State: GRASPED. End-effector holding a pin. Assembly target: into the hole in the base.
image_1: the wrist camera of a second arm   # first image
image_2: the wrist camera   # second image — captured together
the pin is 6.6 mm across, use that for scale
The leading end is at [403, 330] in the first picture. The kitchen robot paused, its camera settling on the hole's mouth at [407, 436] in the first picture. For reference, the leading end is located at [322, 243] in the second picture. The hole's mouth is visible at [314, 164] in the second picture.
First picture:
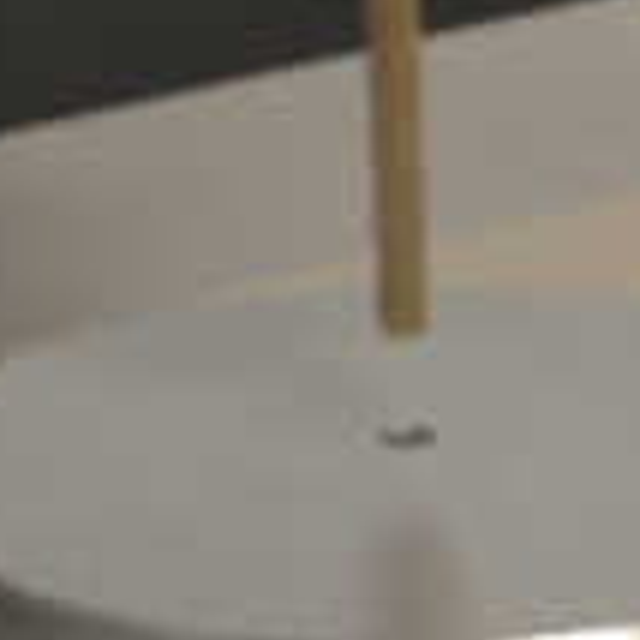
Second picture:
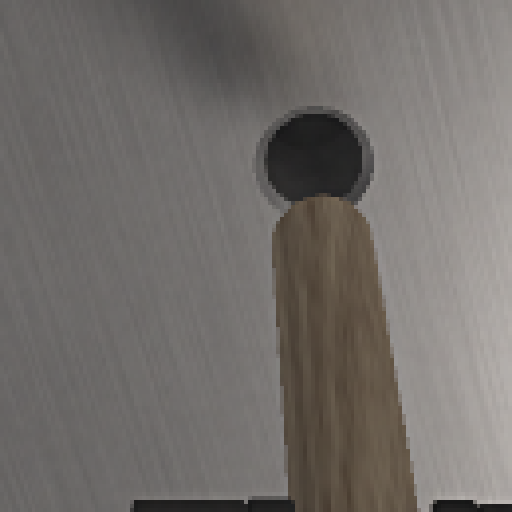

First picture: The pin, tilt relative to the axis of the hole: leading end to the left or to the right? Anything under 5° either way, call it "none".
none
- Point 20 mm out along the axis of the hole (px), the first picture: [403, 293]
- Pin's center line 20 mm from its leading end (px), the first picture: [398, 179]
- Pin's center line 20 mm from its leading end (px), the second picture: [337, 372]
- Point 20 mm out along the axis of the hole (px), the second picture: [327, 273]
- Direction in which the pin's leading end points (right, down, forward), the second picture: [0.00, -0.45, 0.89]
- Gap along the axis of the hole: 14.9 mm
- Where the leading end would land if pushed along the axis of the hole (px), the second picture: [312, 165]
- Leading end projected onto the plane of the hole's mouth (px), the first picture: [406, 436]
